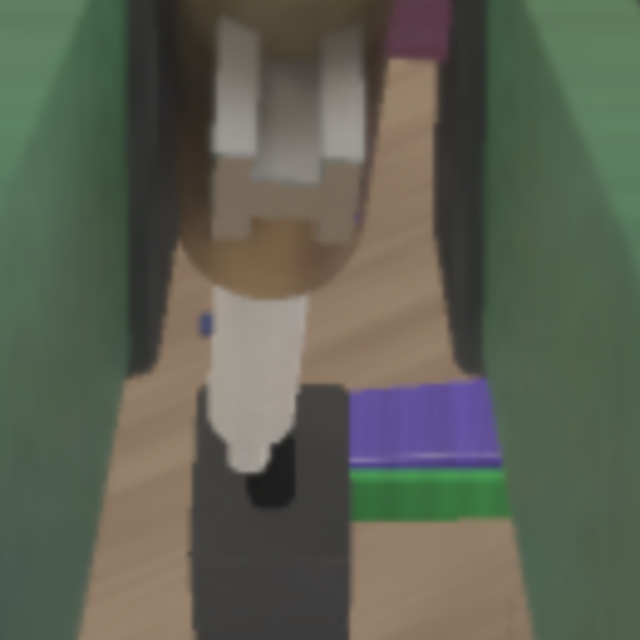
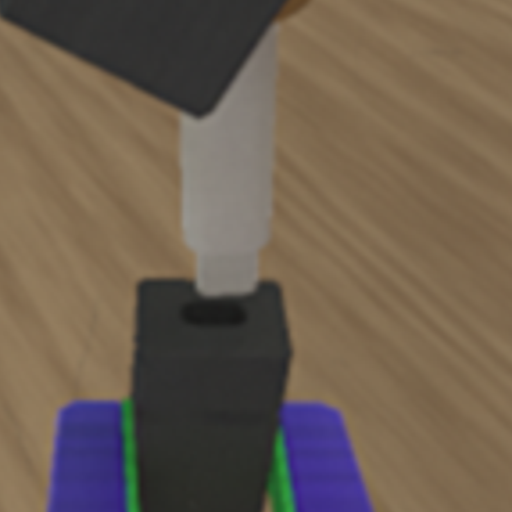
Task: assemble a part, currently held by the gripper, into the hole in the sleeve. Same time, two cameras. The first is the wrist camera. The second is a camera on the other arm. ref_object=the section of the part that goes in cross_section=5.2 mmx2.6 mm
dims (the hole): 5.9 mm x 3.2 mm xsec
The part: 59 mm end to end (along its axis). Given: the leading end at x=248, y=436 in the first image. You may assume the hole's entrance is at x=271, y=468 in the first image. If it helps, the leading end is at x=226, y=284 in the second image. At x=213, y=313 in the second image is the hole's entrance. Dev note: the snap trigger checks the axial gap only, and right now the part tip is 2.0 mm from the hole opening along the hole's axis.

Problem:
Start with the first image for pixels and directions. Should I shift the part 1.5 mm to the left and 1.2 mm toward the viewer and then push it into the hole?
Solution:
Not yet. That move goes the wrong way. Tilt the part's rear end 3° to the left and 6° away from the viewer, pivoting on its leading end. Shift the part 1.5 mm to the right and 1.2 mm toward the viewer. Then guide it straight in.
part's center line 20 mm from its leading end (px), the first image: x=262, y=274
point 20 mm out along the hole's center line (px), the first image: x=268, y=279
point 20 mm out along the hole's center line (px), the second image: x=238, y=106
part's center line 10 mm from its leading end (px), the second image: x=227, y=191
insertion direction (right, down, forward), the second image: [-0.05, 0.64, 0.77]
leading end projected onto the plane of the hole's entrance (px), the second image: x=224, y=302
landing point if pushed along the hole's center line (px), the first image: x=248, y=453
